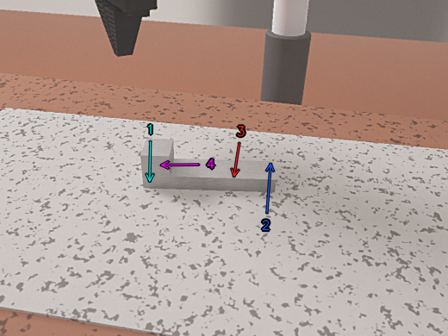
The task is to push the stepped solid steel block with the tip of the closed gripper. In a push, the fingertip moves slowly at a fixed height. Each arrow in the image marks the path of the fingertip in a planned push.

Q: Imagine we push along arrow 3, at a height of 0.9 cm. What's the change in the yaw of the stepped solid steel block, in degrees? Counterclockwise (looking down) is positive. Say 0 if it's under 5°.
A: -27
